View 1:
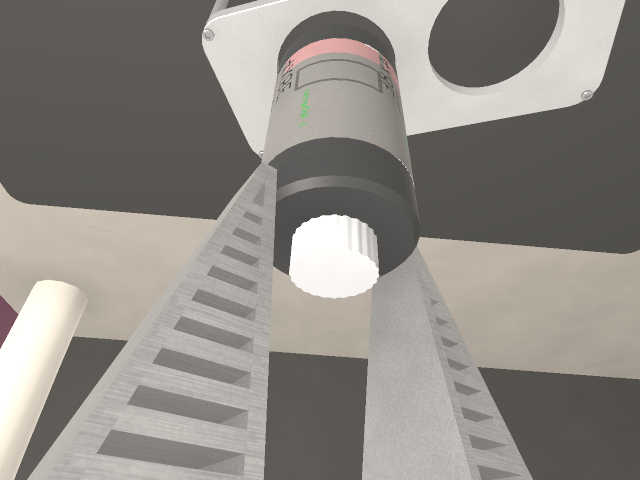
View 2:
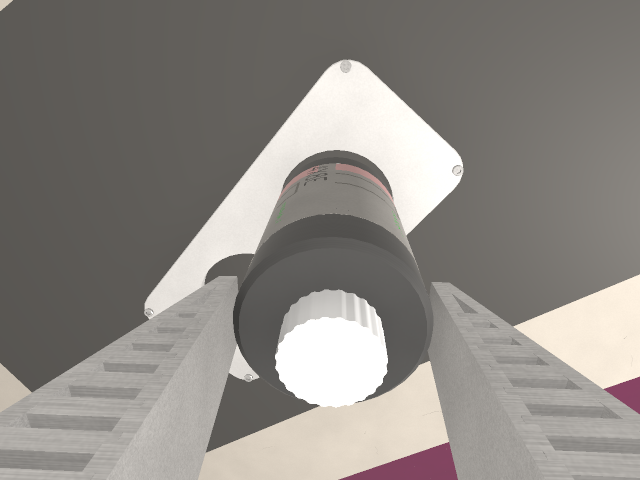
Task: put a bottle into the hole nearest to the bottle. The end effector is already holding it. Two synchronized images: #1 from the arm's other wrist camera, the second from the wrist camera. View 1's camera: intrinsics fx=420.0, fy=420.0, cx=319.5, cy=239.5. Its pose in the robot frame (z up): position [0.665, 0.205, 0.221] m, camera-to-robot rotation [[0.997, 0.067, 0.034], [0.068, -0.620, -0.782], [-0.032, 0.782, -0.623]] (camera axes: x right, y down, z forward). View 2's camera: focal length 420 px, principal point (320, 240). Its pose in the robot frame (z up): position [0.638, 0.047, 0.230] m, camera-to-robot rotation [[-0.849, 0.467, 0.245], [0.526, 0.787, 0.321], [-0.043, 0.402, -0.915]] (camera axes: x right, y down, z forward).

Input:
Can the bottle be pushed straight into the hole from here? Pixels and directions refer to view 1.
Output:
Yes. It's lined up and straight, so push it straight in.
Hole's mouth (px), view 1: (336, 72)
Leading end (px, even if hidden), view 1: (336, 82)
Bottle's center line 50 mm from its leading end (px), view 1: (335, 156)
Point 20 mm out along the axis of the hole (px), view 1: (335, 97)
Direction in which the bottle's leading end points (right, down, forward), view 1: [0.03, -0.78, 0.62]
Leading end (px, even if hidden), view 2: (335, 213)
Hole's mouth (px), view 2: (336, 207)
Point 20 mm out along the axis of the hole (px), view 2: (335, 222)
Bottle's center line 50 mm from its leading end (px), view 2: (333, 262)
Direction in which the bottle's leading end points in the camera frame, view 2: [0.04, -0.40, 0.92]
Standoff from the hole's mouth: 7.9 mm
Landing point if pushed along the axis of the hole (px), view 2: (335, 207)
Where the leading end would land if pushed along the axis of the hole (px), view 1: (337, 73)
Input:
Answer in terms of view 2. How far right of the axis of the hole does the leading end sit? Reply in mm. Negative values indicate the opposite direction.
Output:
-0.4
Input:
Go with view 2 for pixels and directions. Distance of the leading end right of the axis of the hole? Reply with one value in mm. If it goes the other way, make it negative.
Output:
-0.4
